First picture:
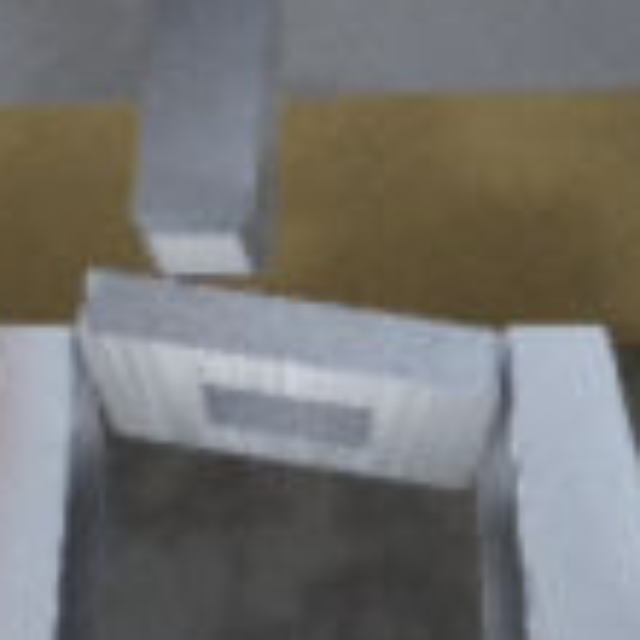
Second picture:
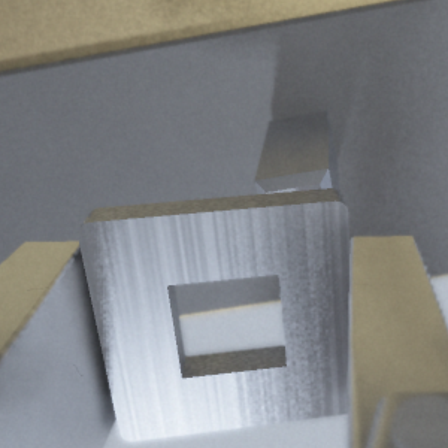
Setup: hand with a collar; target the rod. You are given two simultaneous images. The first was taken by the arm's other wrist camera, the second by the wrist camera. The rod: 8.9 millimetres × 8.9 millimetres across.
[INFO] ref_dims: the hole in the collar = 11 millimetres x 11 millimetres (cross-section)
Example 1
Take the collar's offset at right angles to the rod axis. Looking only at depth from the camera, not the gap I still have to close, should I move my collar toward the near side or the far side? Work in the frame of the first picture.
Toward the far side.
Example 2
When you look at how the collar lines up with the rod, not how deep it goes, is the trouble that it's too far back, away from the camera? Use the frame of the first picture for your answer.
No
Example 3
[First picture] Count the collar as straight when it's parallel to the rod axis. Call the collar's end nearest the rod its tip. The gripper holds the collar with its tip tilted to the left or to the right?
The tip is tilted to the right.
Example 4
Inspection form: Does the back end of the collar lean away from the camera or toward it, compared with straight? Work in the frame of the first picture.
The back end leans 6° away from the camera.
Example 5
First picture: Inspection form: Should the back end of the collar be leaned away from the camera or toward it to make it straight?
The back end should be leaned 6° toward the camera.
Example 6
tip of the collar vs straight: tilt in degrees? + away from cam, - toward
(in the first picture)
-6°
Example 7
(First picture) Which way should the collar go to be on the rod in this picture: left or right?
left
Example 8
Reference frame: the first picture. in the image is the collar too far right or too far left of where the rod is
too far right
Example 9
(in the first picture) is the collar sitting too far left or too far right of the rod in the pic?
too far right
